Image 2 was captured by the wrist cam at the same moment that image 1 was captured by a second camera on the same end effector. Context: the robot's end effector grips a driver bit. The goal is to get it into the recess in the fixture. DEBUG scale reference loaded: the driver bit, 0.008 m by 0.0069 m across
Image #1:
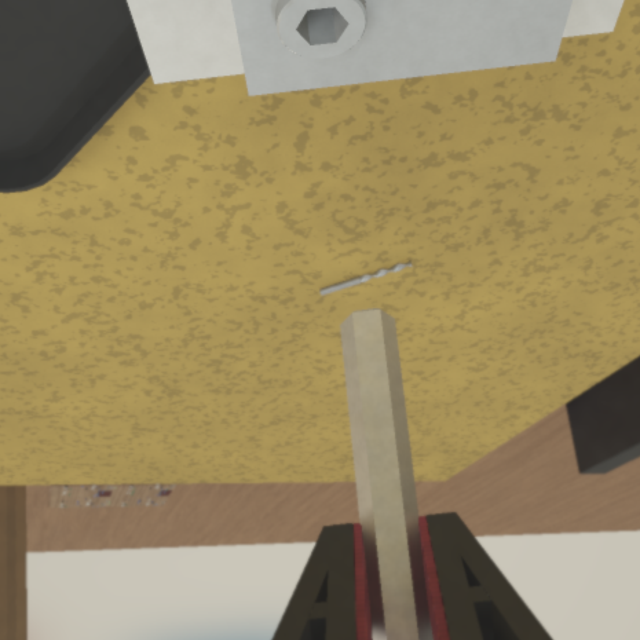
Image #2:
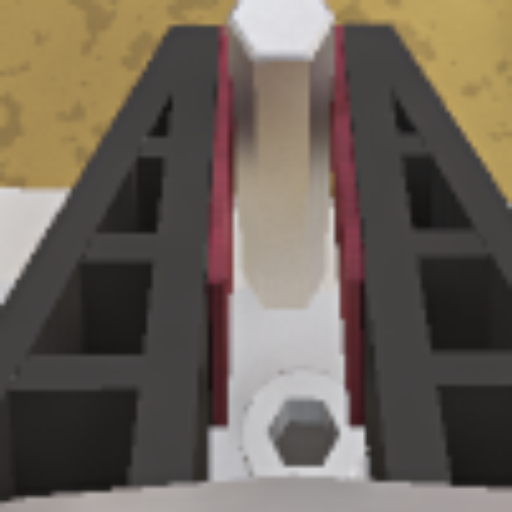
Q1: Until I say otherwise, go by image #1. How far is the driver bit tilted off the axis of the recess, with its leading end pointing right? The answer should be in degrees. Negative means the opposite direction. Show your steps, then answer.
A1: Leading end at (367, 318)
30 mm back along its center line: (389, 519)
If it were straight, that would be at (393, 519)
The difference has a component of 4.5 px left
At about 7.4 px/mm, that's 4.5 / 7.4 = 0.6 mm
Its back end leans asin(0.6 / 30) = 1° that way, so its leading end points right
Answer: 1
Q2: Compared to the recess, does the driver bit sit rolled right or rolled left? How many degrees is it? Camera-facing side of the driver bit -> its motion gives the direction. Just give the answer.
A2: 3° left
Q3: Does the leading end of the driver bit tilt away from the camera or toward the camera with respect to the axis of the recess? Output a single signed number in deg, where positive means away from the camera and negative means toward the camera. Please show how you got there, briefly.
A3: If it were straight, the driver bit would be seen about 64° from end-on
It's seen about 64° from end-on
Its back end leans 64 - 64 = 0°
Answer: 0
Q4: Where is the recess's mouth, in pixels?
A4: (322, 26)
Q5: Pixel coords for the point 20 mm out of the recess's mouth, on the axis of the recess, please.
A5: (336, 130)
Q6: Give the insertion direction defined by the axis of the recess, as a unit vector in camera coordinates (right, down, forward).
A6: [-0.11, -0.95, 0.29]
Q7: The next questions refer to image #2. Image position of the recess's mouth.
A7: (303, 432)
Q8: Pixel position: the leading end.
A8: (284, 274)
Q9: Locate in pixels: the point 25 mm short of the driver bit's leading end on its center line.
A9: (283, 171)
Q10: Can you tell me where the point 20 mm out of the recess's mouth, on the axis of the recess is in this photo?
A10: (300, 379)
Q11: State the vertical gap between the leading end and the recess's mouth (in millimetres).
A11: 52.5
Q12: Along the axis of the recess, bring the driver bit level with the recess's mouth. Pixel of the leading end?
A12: (296, 432)
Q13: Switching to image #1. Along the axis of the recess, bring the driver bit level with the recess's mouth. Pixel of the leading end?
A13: (327, 25)
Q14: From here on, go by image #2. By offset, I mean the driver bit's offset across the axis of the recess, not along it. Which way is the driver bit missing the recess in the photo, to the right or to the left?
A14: It's missing it to the left.
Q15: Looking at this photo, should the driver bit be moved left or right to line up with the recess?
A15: It should be moved right.
